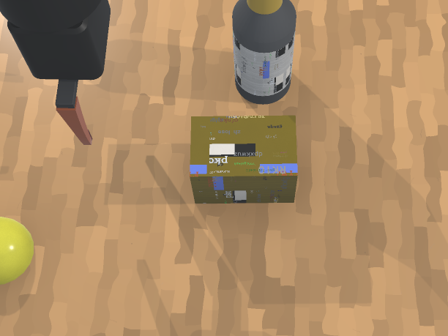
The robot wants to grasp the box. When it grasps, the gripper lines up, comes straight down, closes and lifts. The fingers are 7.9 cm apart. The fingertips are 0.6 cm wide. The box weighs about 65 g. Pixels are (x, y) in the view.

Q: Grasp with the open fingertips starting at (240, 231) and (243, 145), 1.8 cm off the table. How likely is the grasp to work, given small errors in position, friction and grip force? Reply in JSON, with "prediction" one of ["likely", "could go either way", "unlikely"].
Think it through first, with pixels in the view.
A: Way in: a finger hits the box at (239, 121).
Answer: {"prediction": "unlikely"}
